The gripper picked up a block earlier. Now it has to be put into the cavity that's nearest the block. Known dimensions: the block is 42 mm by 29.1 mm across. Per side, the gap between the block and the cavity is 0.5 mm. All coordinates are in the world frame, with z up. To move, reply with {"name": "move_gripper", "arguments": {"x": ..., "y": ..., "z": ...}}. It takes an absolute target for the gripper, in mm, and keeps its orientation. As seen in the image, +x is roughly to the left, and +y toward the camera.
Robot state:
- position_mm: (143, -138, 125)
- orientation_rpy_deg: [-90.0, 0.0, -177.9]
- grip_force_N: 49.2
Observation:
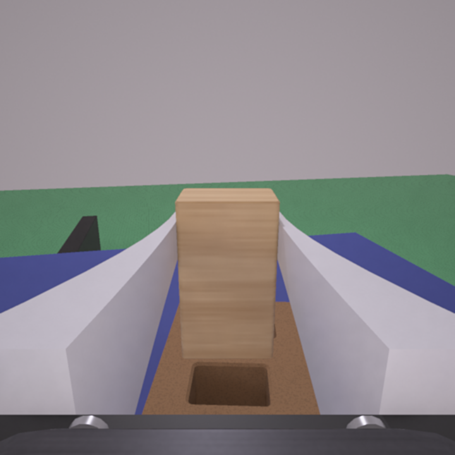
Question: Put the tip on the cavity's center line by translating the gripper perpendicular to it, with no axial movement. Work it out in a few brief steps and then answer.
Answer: Now at (143, -138, 125)
Move by (-1, -11, 0)
x: 143 - 1 = 142
y: -138 - 11 = -149
z: 125 + 0 = 125
Answer: {"name": "move_gripper", "arguments": {"x": 142, "y": -149, "z": 125}}
